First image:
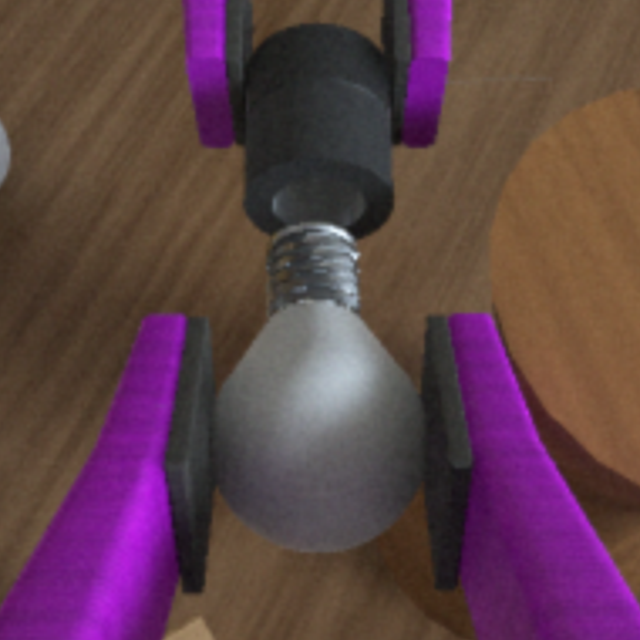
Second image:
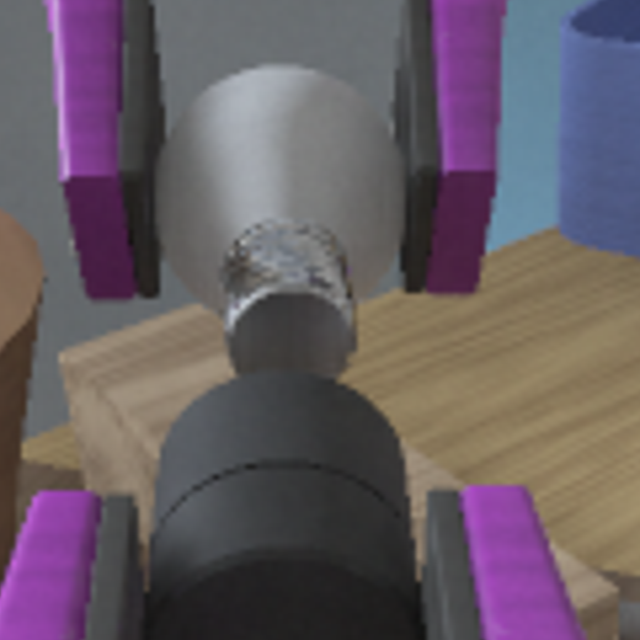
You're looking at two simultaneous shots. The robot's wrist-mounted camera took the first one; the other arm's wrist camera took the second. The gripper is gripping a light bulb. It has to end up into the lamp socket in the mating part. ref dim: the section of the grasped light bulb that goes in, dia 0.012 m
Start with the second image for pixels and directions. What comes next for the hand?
Shift the light bulb 1.1 mm left and 6.5 mm to the far side. Then guide it straight in.

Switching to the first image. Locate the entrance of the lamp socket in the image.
(318, 205)

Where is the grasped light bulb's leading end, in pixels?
(311, 247)

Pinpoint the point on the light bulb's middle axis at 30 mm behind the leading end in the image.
(319, 463)

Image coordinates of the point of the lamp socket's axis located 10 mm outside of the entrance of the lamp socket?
(319, 267)

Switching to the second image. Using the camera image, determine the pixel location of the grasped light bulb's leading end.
(291, 344)

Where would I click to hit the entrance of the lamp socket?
(281, 478)

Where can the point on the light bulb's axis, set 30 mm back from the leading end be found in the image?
(279, 188)

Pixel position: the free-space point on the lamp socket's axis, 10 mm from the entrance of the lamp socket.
(280, 414)

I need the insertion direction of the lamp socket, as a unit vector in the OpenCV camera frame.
[0.01, 0.64, -0.77]

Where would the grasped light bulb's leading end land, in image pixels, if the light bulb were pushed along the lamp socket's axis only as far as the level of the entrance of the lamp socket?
(292, 412)

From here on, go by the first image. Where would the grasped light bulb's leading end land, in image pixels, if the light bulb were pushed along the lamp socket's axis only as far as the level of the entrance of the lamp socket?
(311, 177)
